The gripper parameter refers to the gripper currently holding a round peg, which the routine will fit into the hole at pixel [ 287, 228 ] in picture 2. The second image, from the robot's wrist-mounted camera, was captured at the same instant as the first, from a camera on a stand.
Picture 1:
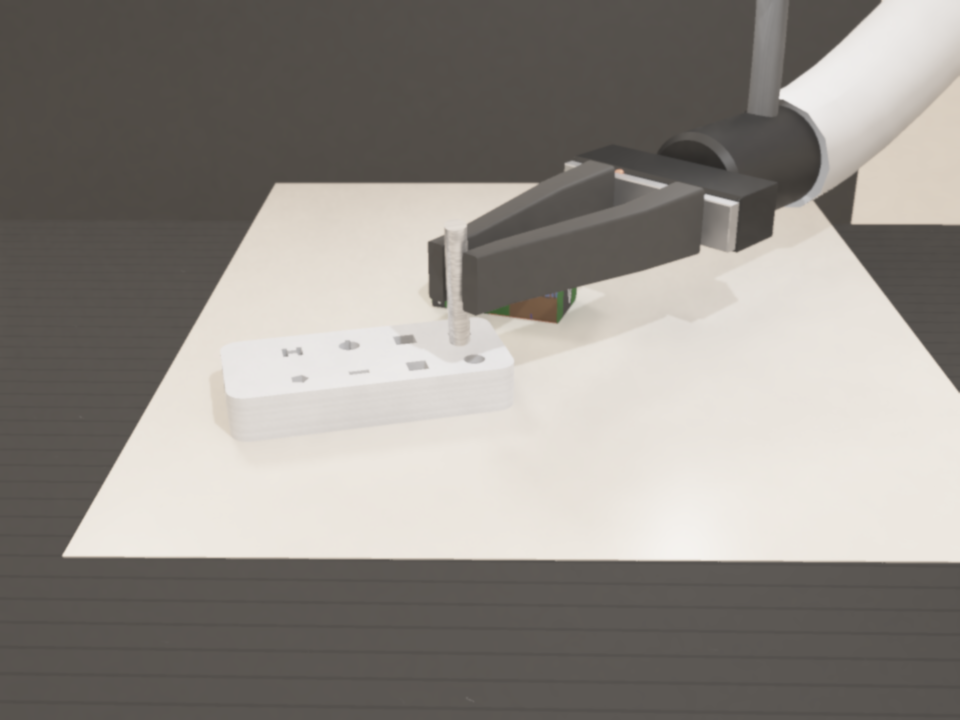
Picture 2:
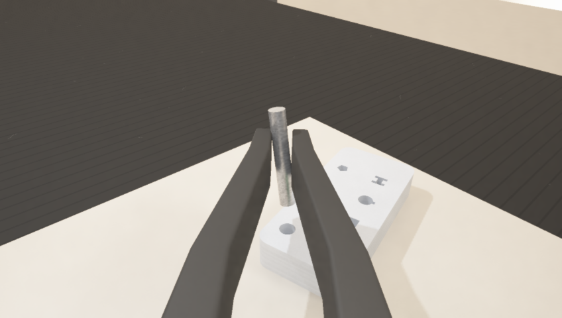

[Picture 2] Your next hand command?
Swing the round peg's tail end 7.6 degrees to the right and 8.9 degrees toward the viewer, pivoting on its tip. Shift the round peg 8 mm toward the viewer. Then slide it straight in.
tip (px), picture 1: [459, 340]
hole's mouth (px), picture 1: [474, 359]
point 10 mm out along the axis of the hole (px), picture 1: [474, 335]
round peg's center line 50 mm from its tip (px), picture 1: [455, 226]
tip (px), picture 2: [287, 202]
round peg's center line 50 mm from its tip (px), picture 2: [276, 110]
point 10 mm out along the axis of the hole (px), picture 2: [287, 214]
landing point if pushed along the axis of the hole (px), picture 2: [286, 218]
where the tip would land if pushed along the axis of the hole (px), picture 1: [460, 365]
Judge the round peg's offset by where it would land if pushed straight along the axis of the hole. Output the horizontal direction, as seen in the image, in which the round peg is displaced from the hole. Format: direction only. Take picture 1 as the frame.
left
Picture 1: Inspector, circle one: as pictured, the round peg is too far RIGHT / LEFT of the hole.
Left
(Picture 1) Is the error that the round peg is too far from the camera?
No
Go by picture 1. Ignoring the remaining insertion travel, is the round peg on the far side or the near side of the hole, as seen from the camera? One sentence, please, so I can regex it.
It is on the near side.
